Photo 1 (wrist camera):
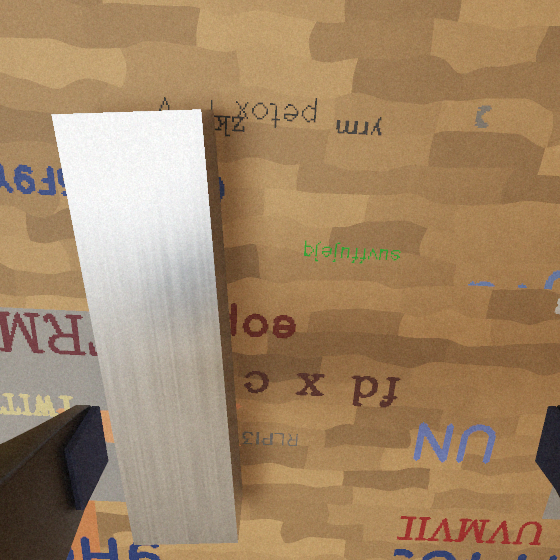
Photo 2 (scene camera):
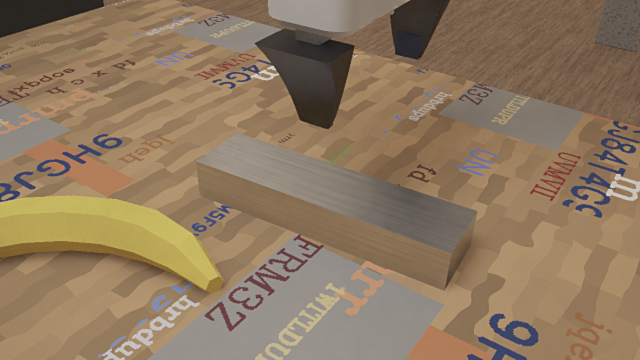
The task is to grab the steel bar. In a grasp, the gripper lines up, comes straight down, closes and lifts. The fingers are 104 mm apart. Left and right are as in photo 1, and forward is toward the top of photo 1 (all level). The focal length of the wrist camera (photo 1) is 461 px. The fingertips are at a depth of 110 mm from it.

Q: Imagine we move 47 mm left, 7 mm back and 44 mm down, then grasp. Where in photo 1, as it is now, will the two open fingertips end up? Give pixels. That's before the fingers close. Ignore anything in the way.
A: (15, 362) and (326, 362)

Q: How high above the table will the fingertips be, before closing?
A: 19 mm

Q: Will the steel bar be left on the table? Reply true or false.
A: false
